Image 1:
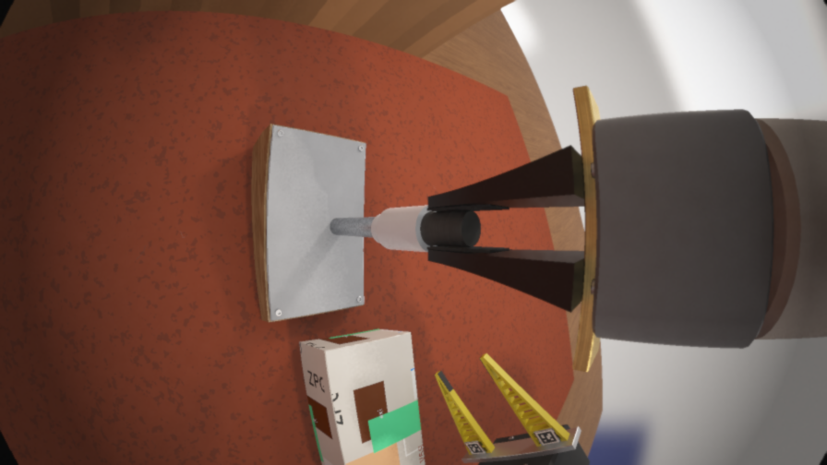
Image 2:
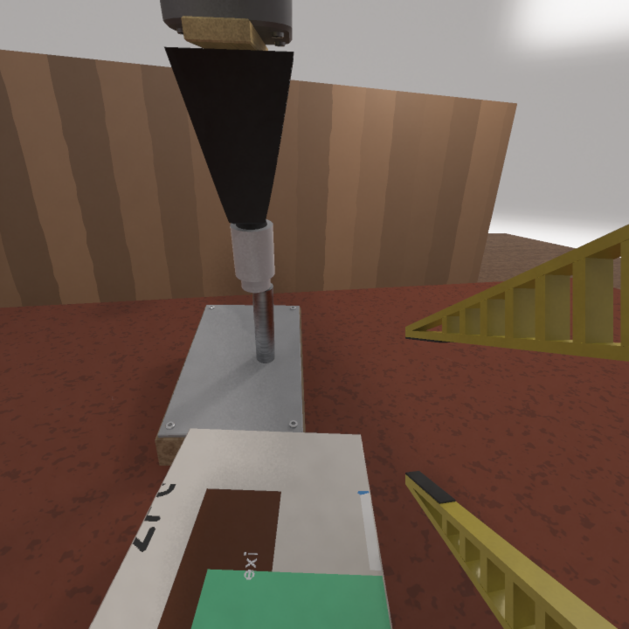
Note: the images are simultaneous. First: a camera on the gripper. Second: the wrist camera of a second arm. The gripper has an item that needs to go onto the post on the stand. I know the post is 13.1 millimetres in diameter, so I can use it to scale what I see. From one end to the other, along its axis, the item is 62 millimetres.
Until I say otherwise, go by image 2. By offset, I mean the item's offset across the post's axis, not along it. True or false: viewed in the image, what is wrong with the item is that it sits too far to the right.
False
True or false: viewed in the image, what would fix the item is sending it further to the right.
True
